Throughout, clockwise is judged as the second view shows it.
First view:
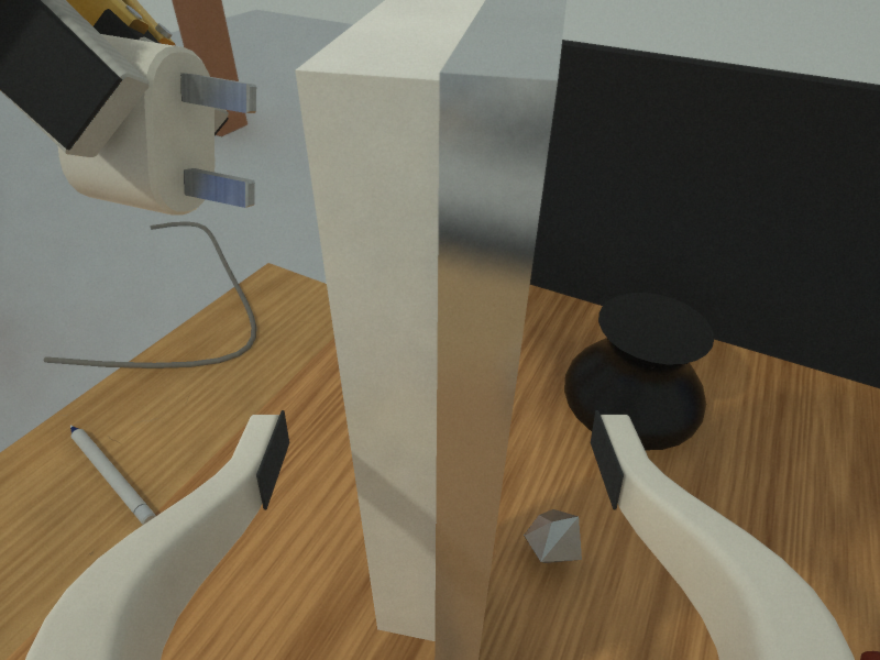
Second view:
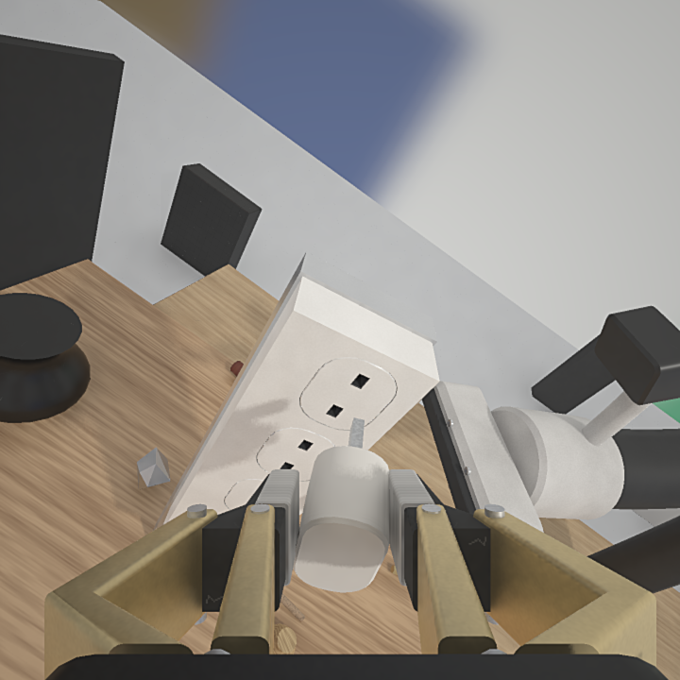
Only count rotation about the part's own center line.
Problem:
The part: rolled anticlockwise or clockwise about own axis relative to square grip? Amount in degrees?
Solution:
Clockwise, 11°

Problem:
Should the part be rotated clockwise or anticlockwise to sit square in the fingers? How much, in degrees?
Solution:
Anticlockwise, 11°
